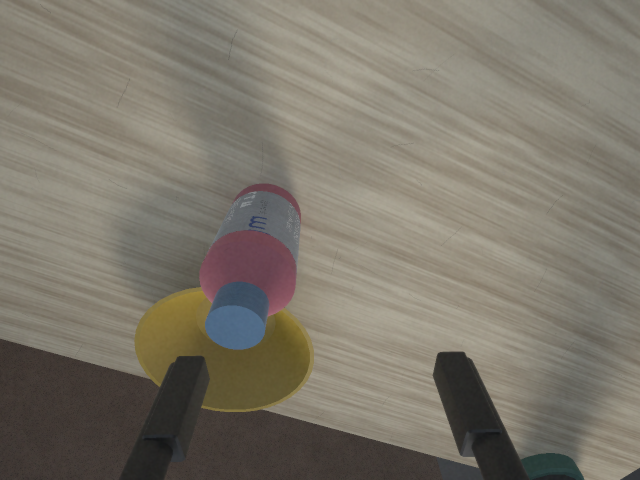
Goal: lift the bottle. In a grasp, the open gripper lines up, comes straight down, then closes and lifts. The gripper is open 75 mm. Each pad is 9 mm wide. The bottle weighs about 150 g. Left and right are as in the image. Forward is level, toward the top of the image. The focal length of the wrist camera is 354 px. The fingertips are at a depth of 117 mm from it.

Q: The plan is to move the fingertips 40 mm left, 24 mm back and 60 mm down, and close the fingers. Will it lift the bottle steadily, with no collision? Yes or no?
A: Yes

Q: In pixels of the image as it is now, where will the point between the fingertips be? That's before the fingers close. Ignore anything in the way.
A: (241, 304)

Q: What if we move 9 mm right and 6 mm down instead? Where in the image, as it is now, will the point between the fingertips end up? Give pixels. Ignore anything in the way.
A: (348, 352)

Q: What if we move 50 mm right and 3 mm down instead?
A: (468, 357)

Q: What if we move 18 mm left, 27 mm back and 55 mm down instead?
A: (283, 315)

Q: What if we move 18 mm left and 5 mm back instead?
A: (267, 376)

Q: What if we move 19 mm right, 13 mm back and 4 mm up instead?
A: (376, 401)

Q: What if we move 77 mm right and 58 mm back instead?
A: (506, 460)

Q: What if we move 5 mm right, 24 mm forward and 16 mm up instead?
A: (343, 351)
